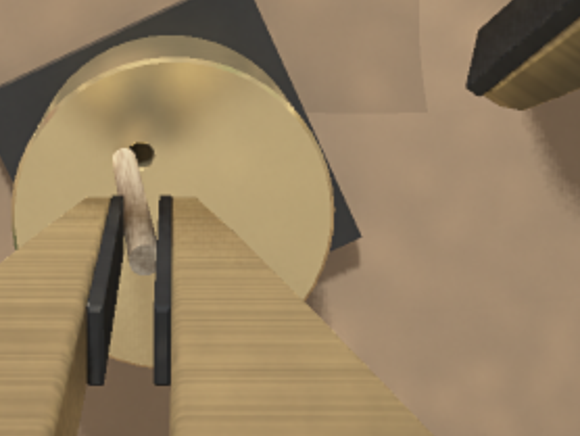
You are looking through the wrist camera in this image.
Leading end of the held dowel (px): [124, 159]
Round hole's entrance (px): [140, 155]
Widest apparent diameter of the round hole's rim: 27 px
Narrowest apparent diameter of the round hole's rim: 26 px
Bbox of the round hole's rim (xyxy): [127, 142, 153, 168]
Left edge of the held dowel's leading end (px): [112, 160]
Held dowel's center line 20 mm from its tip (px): [132, 198]
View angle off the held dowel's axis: 17.3°
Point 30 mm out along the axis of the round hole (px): [137, 211]
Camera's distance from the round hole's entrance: 15.7 cm
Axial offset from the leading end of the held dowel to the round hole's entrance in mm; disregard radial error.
Hard to tell when looking along the axis: about 0 to 14 mm. A side view would help.
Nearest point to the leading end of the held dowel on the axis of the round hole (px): [140, 156]
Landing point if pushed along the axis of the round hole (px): [124, 159]
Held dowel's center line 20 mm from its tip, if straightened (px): [119, 194]
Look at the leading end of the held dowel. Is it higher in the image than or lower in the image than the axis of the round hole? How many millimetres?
1 mm lower
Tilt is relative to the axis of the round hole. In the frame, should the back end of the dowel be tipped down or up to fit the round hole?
up
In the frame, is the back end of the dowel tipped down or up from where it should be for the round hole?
down
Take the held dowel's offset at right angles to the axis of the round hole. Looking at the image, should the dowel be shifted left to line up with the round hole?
No
